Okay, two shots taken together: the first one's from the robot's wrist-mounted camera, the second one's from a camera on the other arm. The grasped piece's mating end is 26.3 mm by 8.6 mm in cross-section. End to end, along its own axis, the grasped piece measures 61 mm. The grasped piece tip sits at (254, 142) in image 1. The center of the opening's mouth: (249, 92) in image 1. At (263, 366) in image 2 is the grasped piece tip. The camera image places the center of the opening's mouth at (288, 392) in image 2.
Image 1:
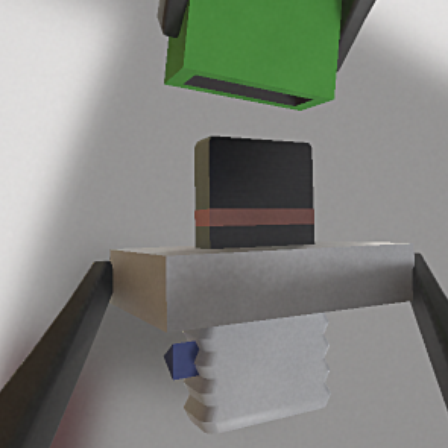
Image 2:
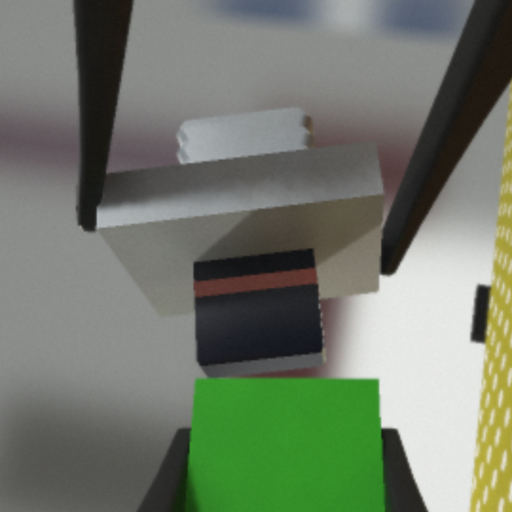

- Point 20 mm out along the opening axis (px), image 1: (241, 184)
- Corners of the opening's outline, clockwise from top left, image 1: (182, 84), (195, 74), (314, 99), (294, 106)
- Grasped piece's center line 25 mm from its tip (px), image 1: (256, 249)
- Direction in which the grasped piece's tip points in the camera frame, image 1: [-0.02, -1.00, 0.08]
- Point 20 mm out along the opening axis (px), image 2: (290, 300)
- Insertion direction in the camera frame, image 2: [0.00, 0.91, -0.41]
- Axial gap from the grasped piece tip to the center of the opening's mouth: 0.009 m
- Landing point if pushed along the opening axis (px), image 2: (261, 407)
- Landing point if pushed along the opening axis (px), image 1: (258, 103)
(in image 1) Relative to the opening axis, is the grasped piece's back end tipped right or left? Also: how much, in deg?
6 deg right
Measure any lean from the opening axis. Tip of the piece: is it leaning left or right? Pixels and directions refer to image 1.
Left.
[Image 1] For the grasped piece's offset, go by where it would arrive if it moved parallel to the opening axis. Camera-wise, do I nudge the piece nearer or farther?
nearer
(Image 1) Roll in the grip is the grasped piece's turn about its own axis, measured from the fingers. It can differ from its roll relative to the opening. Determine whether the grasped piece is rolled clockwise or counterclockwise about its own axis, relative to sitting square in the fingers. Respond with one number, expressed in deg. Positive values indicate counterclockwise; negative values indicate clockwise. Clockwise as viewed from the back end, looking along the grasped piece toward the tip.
-30
